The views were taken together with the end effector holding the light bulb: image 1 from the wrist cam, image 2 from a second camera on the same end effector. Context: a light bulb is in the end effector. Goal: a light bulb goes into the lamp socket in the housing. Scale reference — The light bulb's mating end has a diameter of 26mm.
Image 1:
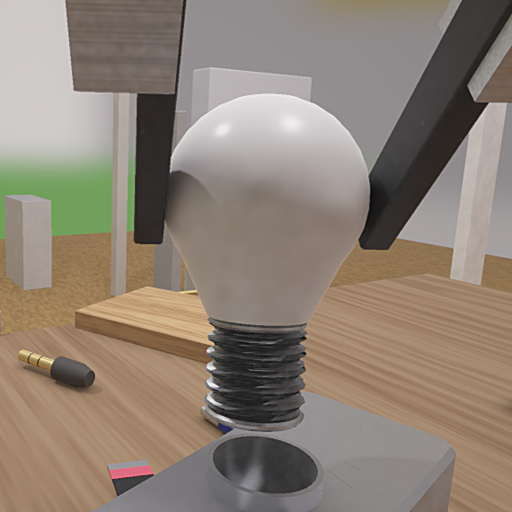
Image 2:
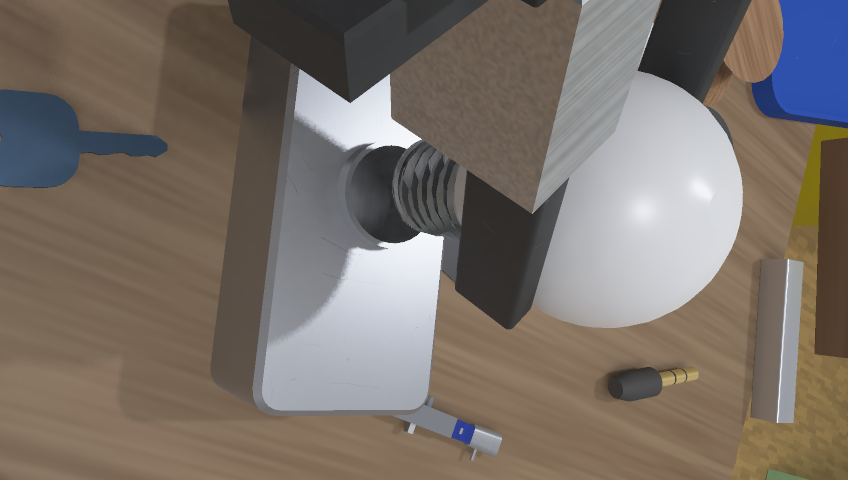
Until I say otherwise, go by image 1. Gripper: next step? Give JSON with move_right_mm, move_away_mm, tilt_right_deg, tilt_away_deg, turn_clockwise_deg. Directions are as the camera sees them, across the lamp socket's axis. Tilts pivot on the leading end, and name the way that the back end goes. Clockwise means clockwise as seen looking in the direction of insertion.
{"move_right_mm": 3.8, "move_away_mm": 0.1, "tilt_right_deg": 1, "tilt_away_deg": -8, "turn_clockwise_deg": 0}
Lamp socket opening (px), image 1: (264, 462)
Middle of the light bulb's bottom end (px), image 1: (252, 415)
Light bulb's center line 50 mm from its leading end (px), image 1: (261, 223)
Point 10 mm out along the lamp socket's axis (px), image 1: (266, 427)
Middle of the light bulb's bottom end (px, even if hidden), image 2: (429, 185)
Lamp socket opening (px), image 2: (394, 194)
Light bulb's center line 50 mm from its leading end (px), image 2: (576, 197)
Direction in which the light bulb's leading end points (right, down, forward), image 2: [-0.60, -0.11, 0.79]
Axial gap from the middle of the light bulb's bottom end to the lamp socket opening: 1.29 cm
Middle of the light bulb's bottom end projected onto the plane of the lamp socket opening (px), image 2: (404, 189)
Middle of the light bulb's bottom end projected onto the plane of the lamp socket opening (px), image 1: (249, 460)

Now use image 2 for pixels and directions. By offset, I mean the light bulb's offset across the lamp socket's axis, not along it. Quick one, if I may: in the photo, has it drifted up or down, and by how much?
Up, 1.1 mm

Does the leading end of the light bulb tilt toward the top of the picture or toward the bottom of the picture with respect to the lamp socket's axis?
Up

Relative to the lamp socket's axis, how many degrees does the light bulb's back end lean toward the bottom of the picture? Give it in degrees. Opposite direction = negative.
+7.5
